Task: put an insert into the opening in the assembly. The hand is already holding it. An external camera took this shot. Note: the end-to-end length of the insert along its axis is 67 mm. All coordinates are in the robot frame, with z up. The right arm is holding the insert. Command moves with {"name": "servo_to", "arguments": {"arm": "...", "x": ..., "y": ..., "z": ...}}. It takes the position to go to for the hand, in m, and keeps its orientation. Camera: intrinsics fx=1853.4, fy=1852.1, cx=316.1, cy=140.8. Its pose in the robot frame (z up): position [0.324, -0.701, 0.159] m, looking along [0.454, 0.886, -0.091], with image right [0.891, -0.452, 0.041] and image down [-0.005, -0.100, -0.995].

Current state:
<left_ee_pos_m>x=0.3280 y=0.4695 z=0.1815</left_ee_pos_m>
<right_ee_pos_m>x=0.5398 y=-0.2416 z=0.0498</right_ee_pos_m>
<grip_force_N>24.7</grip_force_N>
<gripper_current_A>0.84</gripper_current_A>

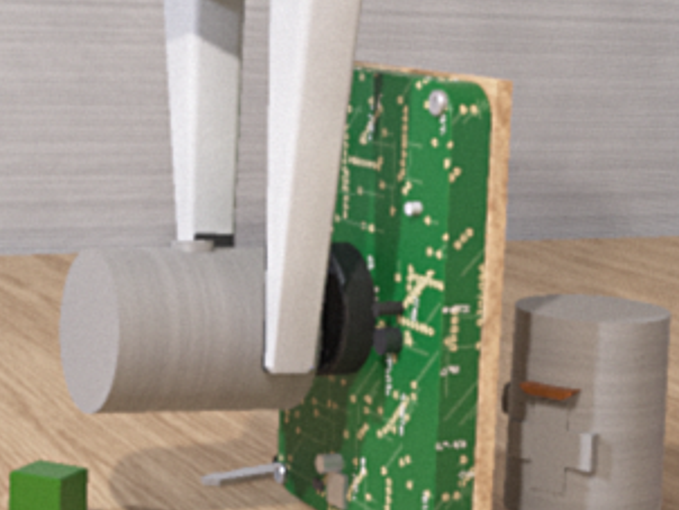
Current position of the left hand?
x=0.3280 y=0.4695 z=0.1815
